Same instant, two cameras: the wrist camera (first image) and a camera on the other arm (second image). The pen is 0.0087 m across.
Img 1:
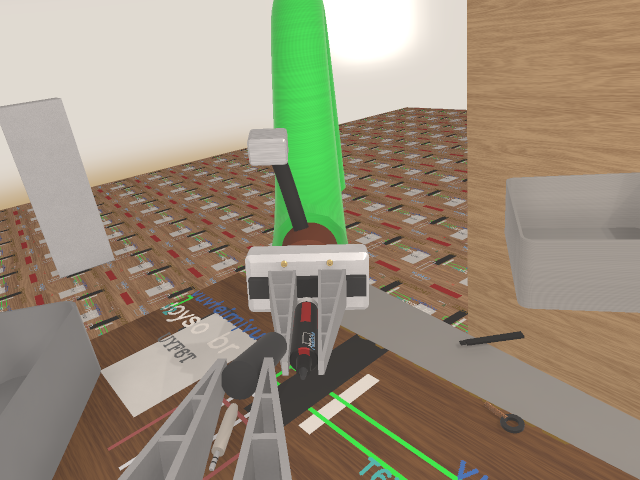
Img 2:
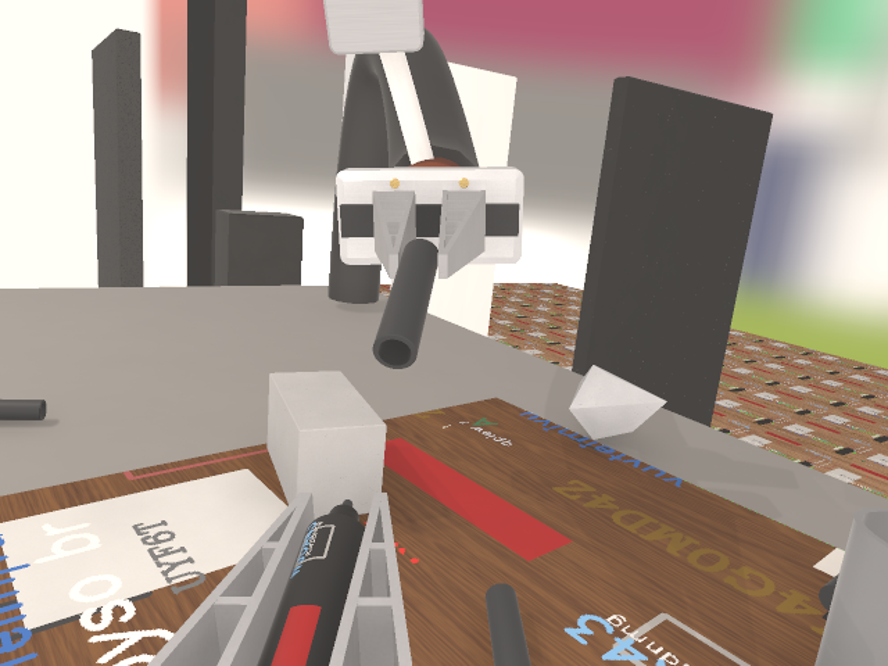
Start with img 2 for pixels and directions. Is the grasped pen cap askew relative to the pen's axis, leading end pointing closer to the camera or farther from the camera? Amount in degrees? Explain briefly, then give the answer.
Leading end at [394, 352]
50 mm back along its center line: [419, 261]
If it were straight, that would be at [406, 305]
The difference has a component of 47.3 px closer to the camera
At about 2.75 px/mm, that's 47.3 / 2.75 = 17.2 mm
Its back end leans asin(17.2 / 50) = 20° that way, so its leading end points farther from the camera
So: 20° farther
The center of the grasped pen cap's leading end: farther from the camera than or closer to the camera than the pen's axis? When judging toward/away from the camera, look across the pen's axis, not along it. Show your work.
Img 2: leading end at [394, 352], pen at [347, 503]
Img 1: leading end at [273, 346], pen at [302, 377]
Let g be the gap along the axis, d the offset away from img 2's camera, and s the offset to the right in img 2
s ≈ 1.6 mm
In img 2 it looks 43.2 mm out along the axis: 0.56 g - 0.83 d + 0.01 s = 43.2
In img 1 it looks -13.0 mm out along the axis: 0.57 g + 0.77 d + 0.29 s = -13.0
Solving: g = 24.4 mm, d = -35.6 mm
So: closer
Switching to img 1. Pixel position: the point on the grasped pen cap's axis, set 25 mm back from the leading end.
[260, 359]
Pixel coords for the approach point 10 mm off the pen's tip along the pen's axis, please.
[302, 389]
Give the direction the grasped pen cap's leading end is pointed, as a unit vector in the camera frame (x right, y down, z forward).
[0.11, 0.02, 0.99]
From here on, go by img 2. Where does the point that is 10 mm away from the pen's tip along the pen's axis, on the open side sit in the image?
[353, 483]
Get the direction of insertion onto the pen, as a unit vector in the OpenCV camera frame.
[-0.02, 0.31, -0.95]
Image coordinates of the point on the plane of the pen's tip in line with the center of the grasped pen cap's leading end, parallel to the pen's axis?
[386, 386]
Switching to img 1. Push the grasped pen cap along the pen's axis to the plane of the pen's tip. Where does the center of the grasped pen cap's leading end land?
[277, 320]
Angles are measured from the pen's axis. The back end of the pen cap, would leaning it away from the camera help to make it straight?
Yes
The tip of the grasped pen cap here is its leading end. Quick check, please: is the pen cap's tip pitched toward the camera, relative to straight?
No
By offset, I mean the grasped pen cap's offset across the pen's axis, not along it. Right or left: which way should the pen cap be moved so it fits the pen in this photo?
right
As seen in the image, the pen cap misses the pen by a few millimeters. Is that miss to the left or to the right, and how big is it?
To the left, 16.0 mm
